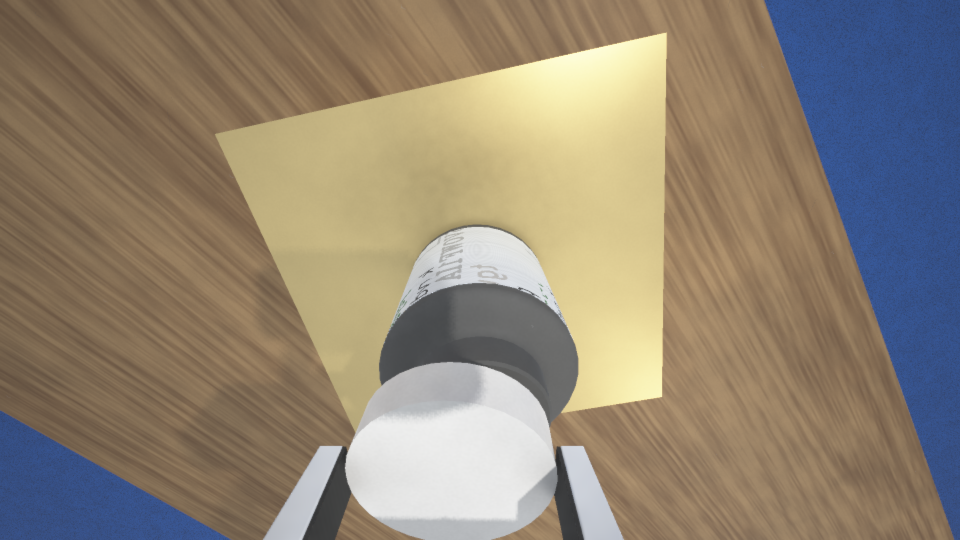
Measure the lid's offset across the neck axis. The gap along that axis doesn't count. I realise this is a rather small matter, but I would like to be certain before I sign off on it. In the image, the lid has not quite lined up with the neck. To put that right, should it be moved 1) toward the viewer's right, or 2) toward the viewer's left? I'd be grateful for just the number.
1
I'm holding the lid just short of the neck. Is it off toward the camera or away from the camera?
It's off toward the camera.
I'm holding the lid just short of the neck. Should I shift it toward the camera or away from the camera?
I should shift it away from the camera.
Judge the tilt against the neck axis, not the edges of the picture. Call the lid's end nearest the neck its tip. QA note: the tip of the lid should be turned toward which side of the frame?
Left
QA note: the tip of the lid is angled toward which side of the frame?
Right
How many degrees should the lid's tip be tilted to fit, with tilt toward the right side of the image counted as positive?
-2°
